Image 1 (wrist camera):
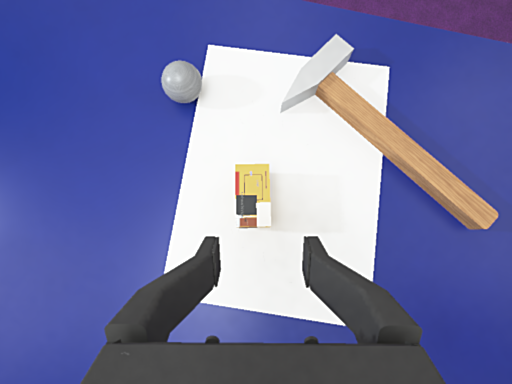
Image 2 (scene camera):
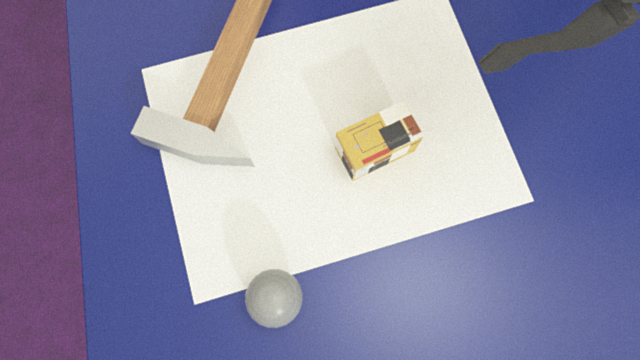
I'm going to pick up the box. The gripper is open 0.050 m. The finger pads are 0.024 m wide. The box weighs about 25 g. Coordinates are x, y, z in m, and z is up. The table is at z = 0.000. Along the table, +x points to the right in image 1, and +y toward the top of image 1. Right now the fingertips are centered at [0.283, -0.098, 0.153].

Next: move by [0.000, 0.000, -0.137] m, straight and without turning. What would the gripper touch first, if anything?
Nothing

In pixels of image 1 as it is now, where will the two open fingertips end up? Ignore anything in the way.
[238, 246] and [284, 246]
